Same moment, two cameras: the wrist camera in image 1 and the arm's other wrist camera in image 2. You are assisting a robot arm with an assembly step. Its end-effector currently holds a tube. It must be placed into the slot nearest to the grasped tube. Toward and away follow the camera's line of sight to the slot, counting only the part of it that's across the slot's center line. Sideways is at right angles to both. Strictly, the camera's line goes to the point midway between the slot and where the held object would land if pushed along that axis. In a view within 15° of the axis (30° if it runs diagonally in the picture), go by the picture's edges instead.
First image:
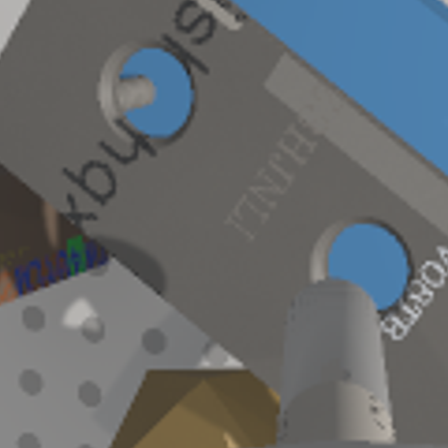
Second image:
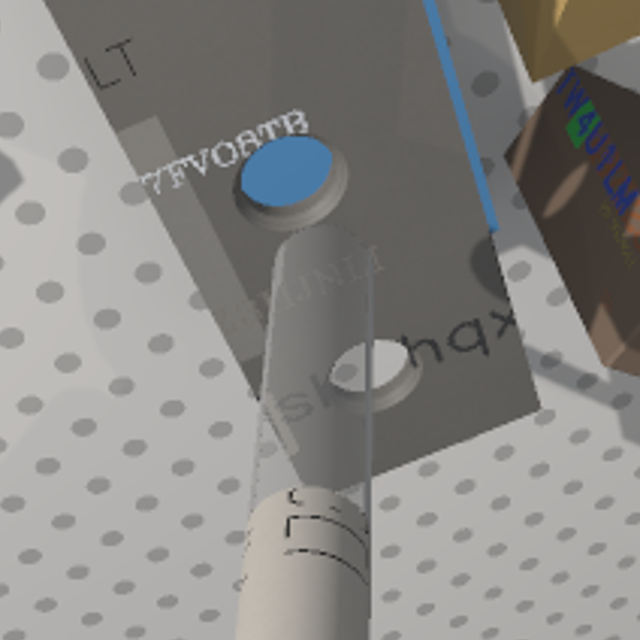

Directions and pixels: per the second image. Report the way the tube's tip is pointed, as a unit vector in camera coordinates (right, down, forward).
[0.00, -0.69, 0.72]
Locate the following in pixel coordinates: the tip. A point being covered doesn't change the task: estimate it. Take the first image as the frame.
(332, 322)
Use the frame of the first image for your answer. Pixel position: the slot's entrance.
(362, 270)
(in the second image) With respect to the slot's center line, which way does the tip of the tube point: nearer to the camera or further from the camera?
further
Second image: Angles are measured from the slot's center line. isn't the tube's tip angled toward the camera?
no
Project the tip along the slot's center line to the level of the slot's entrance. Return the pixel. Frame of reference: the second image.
(285, 158)
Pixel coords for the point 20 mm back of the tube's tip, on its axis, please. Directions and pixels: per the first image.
(333, 363)
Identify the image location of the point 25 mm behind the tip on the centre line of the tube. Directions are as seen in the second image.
(317, 389)
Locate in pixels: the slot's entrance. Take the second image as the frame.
(291, 183)
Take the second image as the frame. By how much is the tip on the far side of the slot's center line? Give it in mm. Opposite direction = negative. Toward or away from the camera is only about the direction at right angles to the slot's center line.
-4
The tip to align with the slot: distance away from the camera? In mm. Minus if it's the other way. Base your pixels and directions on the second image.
4
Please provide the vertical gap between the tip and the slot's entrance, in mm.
19
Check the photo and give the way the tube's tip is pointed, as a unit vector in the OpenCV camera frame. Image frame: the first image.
[0.03, -0.35, 0.93]
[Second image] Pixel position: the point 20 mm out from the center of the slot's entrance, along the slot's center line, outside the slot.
(330, 295)
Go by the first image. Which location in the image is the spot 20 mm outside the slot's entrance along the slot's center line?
(309, 299)
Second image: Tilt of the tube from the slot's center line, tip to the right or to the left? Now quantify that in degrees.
12° right
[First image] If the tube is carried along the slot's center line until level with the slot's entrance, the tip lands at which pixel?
(382, 292)
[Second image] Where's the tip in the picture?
(324, 266)
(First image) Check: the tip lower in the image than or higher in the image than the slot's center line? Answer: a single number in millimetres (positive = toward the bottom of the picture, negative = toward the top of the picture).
4
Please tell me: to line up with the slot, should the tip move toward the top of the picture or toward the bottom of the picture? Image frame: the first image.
up
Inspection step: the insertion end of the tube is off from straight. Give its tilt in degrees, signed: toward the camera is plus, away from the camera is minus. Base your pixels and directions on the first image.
-17°
